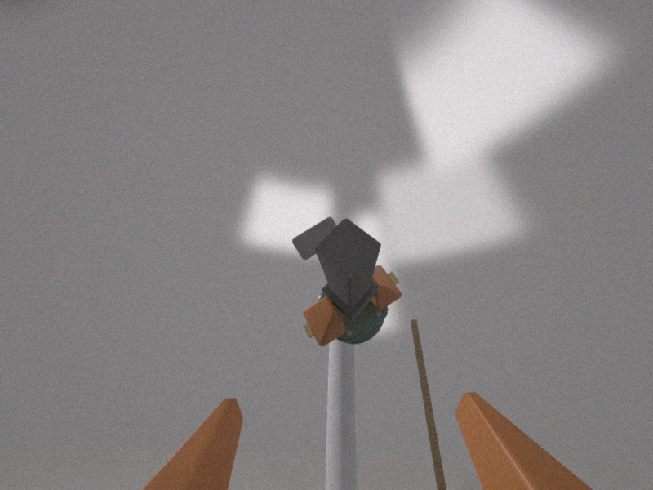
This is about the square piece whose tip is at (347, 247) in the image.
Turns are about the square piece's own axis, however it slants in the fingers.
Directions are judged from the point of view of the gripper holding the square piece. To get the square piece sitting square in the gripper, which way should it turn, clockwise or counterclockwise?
counterclockwise

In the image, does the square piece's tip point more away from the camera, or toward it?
toward

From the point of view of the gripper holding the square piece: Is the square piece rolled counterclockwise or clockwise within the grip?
clockwise
